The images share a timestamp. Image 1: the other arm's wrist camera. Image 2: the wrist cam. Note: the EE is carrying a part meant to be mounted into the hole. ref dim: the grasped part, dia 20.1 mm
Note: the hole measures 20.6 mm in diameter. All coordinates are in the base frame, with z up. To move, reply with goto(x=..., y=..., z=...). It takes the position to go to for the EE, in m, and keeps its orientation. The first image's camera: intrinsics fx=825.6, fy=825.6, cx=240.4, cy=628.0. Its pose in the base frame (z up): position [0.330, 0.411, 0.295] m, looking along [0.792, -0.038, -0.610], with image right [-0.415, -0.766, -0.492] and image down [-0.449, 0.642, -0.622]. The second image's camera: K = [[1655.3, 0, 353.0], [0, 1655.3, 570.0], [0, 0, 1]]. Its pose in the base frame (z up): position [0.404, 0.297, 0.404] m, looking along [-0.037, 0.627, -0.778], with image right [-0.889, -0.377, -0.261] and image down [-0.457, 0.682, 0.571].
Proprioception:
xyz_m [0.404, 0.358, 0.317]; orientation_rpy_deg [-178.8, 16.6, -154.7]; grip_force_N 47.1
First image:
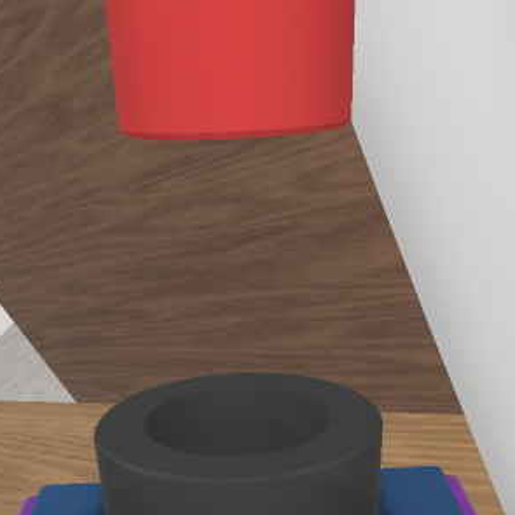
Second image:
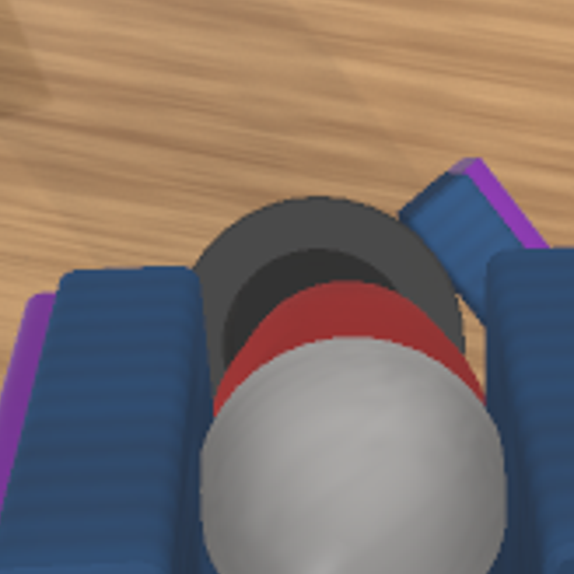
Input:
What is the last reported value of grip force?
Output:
47.1 N
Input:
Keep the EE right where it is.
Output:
goto(x=0.404, y=0.358, z=0.317)
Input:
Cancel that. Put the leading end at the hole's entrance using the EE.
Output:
goto(x=0.409, y=0.370, z=0.293)
